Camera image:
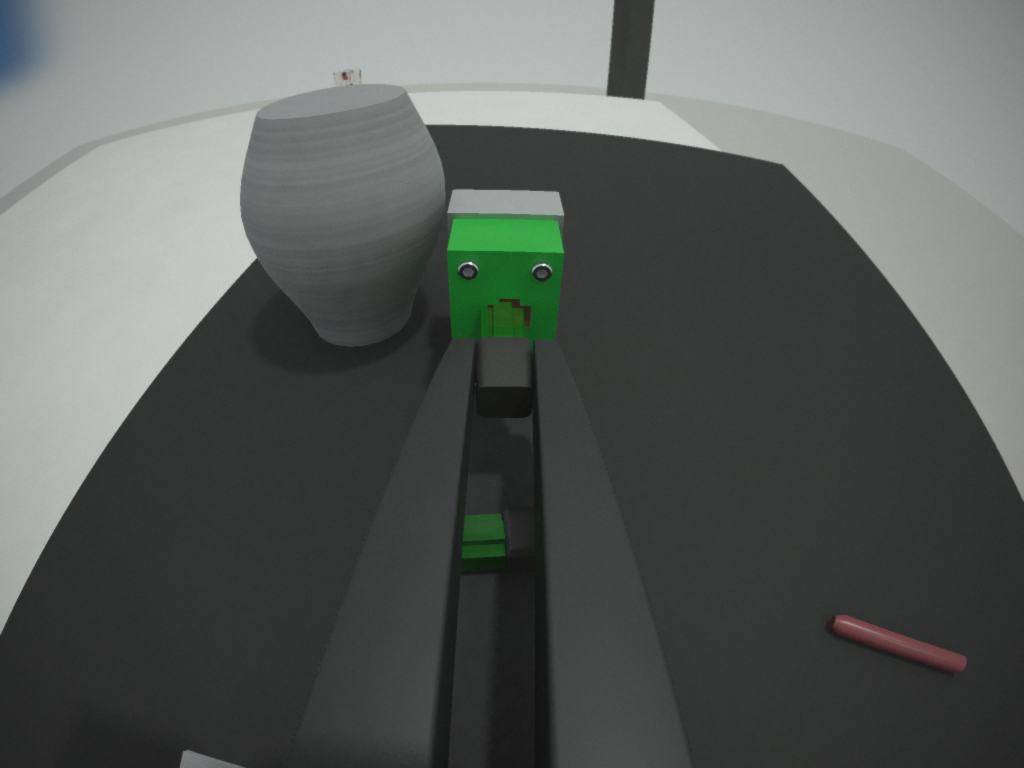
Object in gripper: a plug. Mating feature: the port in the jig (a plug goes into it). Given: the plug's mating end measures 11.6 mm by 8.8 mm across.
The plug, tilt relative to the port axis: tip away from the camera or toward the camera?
Toward
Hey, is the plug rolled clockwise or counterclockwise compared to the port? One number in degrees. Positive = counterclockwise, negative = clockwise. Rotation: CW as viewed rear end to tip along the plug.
0.0
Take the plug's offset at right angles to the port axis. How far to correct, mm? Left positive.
-2 mm
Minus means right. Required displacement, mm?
-2 mm
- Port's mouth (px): [509, 316]
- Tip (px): [502, 316]
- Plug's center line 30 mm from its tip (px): [504, 394]
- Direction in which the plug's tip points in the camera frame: [-0.01, -0.72, 0.70]
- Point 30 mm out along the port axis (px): [509, 390]
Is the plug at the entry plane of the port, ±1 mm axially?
Yes
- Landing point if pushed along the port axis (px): [502, 316]
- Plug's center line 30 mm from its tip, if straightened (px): [501, 391]
